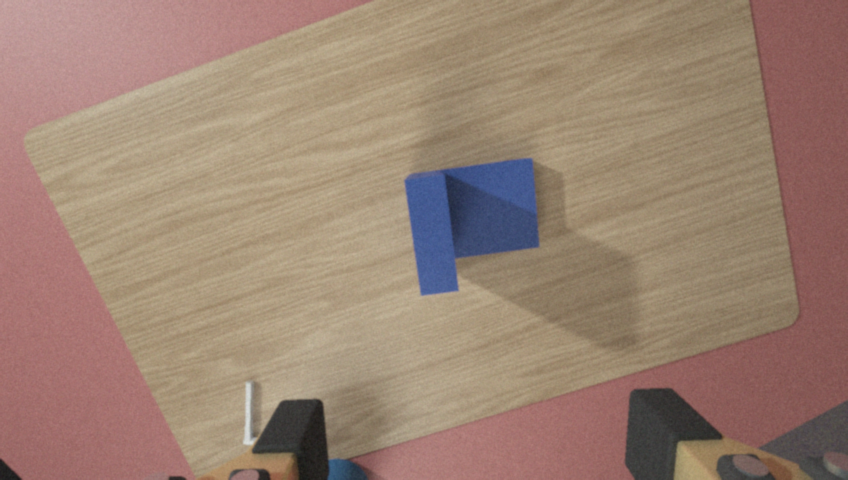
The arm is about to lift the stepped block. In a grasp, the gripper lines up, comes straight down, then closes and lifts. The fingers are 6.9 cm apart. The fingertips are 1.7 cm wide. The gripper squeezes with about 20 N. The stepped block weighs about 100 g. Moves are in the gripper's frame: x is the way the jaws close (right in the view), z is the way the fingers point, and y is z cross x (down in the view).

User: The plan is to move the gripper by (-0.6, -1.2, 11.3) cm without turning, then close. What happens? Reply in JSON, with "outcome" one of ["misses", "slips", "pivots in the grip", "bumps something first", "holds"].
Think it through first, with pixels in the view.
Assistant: Open fingertips: (366, 263) and (504, 258)
Their height above the table: 5.6 cm
Way in: clear.
The fingers overlap it by 1.8 cm from their tips.
Width at the pads: 1.9 cm
Once gripped, the pads press on it head-on.
Weight: about 100 g
Center of mass: (453, 217), 2.1 cm horizontally from the middle of where it's gripped
The pads can hold that.
Answer: {"outcome": "holds"}
